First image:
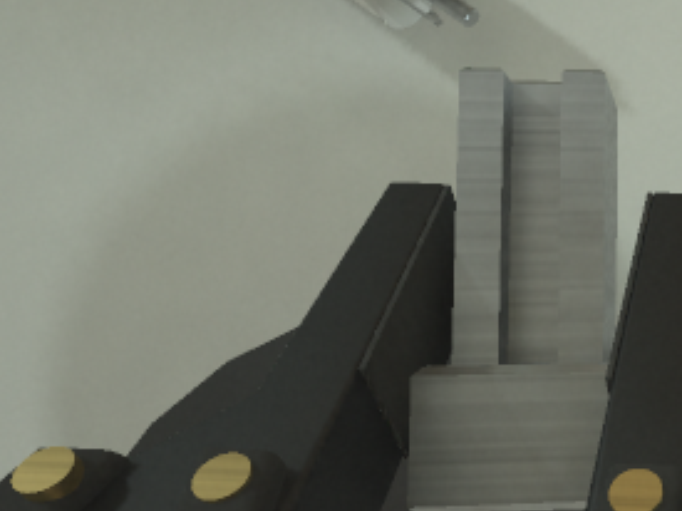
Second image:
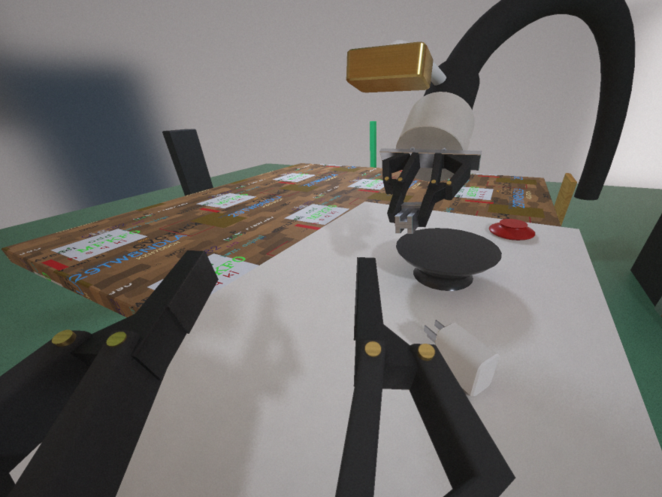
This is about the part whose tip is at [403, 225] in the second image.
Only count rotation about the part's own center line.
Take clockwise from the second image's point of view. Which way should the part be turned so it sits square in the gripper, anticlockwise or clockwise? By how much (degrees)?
clockwise, 6 degrees
